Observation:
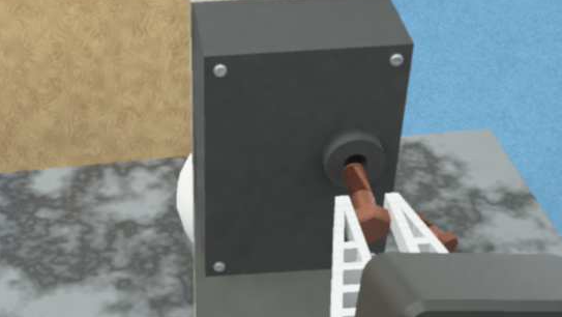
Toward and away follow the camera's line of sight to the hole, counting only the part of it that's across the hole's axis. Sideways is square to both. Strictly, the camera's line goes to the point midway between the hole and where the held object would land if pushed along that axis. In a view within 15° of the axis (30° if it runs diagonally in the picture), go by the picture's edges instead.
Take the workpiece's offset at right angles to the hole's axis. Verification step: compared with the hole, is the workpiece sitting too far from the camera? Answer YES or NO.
NO
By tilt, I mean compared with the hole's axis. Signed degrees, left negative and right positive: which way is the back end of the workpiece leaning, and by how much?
-2°
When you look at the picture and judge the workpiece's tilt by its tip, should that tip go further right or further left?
The tip should go further left.
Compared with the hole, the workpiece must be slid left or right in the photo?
Right
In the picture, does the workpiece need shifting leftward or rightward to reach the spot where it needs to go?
It needs shifting rightward.
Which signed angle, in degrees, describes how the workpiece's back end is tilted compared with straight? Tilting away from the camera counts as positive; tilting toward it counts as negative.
+5°
